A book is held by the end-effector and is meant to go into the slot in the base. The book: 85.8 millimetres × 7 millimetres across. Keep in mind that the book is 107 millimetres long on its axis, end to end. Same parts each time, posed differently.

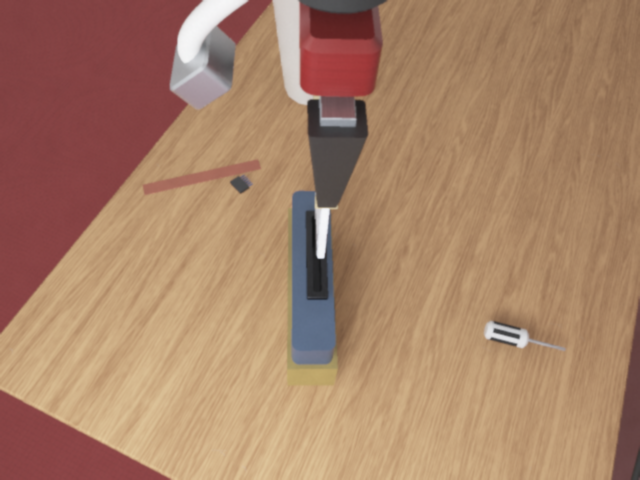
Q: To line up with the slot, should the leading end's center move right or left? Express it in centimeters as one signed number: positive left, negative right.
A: 0.0
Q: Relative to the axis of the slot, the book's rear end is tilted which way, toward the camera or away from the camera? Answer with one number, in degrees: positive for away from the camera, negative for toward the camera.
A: 0
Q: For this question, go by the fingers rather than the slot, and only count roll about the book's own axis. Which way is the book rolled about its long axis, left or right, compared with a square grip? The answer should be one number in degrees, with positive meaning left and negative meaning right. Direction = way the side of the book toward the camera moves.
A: 0
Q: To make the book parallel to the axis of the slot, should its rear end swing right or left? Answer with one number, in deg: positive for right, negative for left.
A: 0

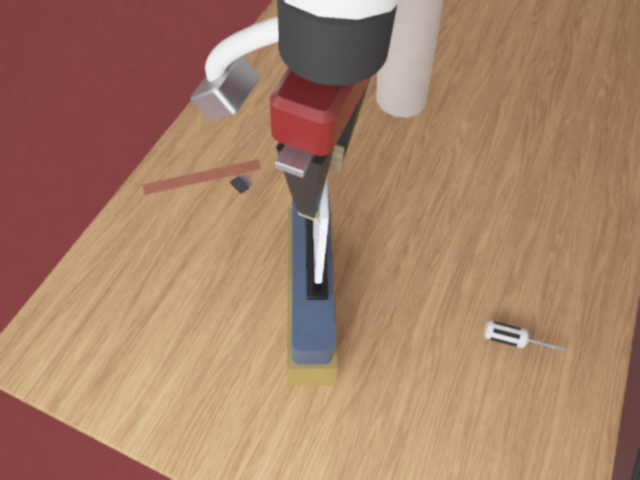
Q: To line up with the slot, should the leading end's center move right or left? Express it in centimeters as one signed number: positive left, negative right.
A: 0.0
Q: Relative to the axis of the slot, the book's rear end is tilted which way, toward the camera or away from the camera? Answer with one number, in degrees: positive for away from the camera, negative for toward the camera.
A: 0
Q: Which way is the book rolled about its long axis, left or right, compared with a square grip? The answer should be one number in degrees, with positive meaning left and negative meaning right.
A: -24
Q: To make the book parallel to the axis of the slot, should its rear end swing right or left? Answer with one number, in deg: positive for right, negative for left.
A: 0

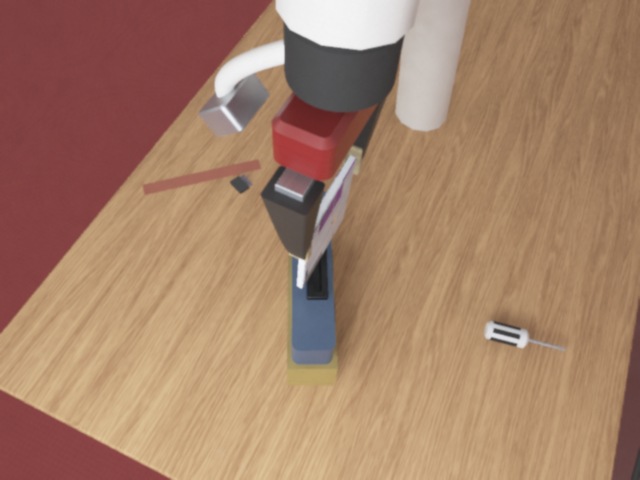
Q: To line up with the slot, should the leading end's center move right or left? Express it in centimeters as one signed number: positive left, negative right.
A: 0.4
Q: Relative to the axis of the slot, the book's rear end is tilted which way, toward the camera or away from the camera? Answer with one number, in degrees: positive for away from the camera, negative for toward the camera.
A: -6
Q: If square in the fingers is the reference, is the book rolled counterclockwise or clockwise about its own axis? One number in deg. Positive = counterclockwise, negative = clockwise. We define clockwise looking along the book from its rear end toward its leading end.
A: -1
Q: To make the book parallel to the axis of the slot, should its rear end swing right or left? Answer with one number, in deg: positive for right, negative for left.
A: -2

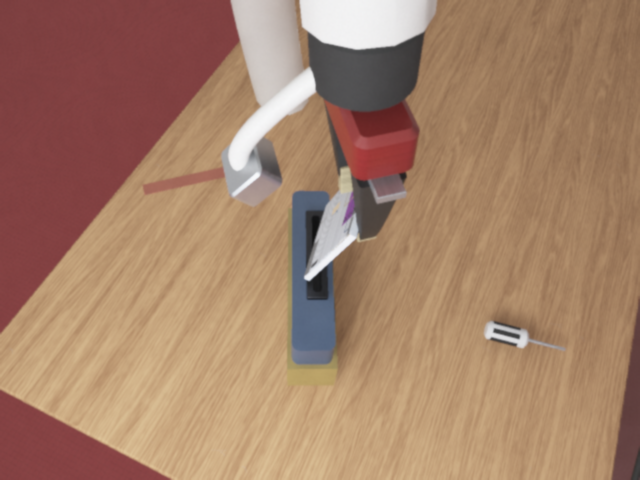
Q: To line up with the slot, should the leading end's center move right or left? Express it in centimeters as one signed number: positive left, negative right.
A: 0.1
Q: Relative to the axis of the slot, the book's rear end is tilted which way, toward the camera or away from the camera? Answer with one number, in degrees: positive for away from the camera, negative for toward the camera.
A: -6
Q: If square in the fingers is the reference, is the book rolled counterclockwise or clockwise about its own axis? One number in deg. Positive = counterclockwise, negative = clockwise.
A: -26
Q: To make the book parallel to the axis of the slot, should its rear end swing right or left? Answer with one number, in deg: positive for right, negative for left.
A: -19

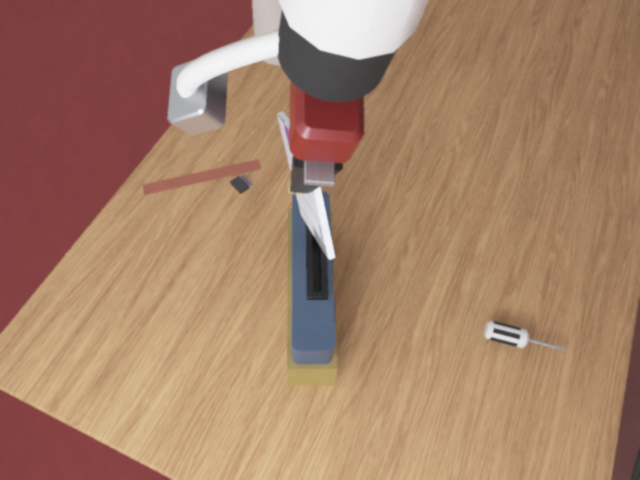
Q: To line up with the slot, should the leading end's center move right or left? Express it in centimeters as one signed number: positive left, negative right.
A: -0.1
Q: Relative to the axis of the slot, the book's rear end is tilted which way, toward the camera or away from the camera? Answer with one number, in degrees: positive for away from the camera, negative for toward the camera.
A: 24
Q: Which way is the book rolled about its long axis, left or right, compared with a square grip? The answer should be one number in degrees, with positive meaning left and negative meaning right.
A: -27
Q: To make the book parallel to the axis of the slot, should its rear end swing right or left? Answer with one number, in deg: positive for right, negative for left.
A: 14

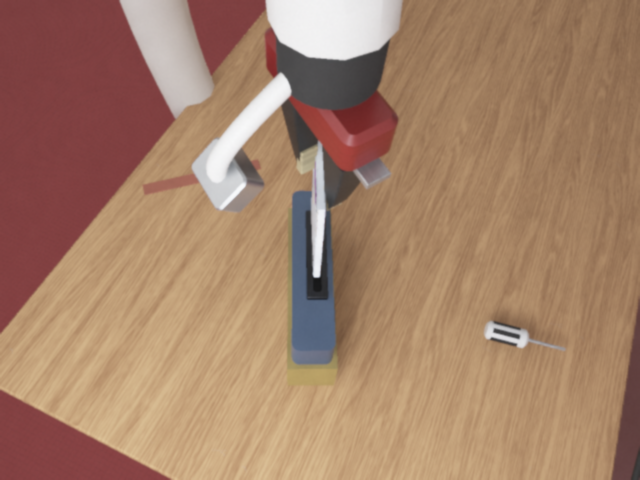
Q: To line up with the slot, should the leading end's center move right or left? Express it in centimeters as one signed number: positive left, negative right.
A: -0.2
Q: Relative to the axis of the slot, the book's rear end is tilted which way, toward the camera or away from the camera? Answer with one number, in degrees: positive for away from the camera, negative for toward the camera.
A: 2
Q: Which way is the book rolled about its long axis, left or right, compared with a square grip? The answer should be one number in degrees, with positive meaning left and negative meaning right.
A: 31
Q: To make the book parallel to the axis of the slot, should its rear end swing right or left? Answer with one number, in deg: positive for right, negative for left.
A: 0

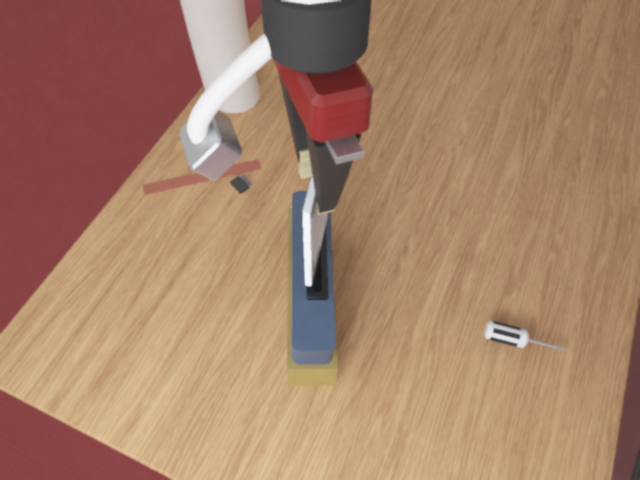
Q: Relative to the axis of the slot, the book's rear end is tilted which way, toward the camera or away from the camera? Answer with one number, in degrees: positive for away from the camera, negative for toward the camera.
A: 5
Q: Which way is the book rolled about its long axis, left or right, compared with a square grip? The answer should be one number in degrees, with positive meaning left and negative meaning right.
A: 30
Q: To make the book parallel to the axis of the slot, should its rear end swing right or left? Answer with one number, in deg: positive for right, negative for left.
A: 3

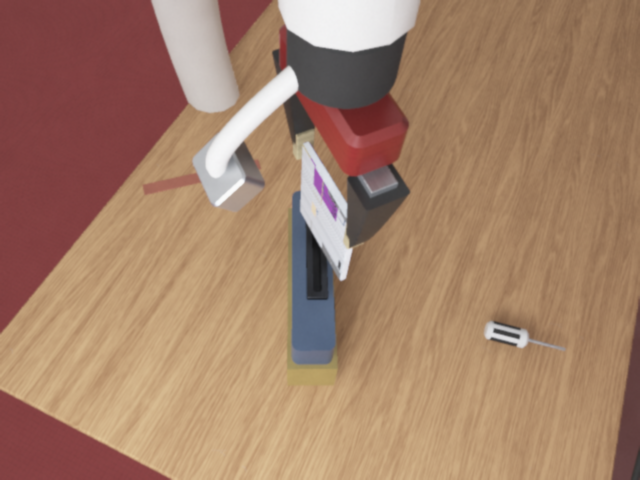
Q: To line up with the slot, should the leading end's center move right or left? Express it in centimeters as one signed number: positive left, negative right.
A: 0.5
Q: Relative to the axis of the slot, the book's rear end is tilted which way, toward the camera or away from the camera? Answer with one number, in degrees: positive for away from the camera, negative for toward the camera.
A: -3
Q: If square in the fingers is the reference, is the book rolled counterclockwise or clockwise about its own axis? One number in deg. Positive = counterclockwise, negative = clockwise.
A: 1
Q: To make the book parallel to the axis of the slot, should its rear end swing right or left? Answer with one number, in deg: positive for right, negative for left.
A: 0
